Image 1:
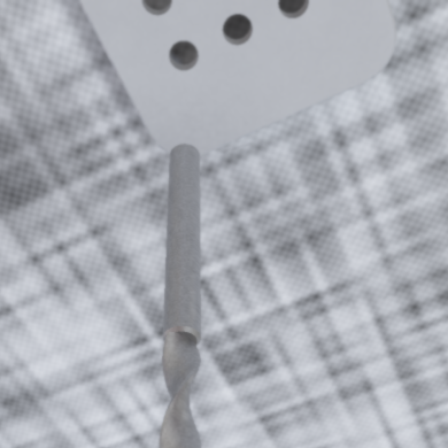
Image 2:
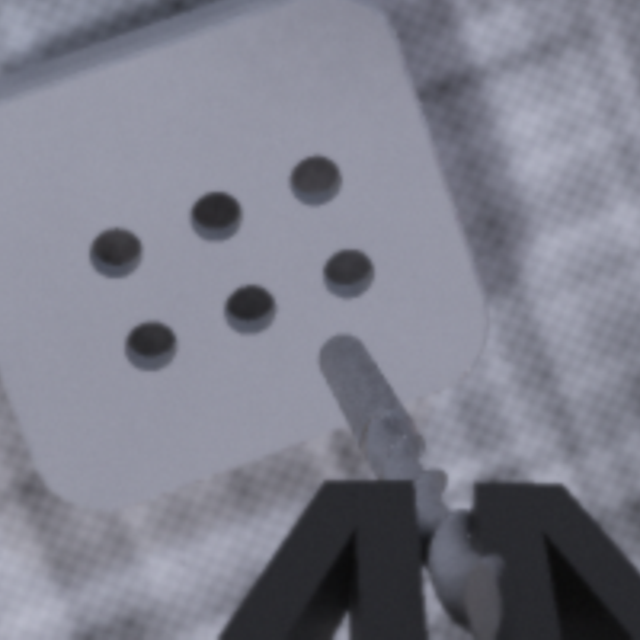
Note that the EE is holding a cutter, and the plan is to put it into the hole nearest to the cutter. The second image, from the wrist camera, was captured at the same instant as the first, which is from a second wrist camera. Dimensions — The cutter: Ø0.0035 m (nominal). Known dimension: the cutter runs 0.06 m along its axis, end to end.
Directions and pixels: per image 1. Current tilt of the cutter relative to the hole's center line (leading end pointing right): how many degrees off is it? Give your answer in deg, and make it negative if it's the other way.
1
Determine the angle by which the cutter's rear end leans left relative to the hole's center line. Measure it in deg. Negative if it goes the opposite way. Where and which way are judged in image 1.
1
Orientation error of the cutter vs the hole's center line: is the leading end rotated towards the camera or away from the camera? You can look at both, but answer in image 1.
Towards
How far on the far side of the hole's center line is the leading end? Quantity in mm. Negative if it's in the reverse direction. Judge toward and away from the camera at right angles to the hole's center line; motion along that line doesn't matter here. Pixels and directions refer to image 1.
0
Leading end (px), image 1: (184, 154)
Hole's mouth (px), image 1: (183, 55)
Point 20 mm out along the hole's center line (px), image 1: (184, 102)
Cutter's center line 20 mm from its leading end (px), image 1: (182, 284)
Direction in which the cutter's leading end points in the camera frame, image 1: [0.00, -0.78, 0.63]
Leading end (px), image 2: (342, 358)
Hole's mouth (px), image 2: (315, 181)
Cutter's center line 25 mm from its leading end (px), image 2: (386, 434)
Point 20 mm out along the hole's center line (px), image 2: (329, 269)
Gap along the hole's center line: 36 mm
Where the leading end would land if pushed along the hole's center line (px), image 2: (315, 179)
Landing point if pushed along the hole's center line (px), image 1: (183, 56)
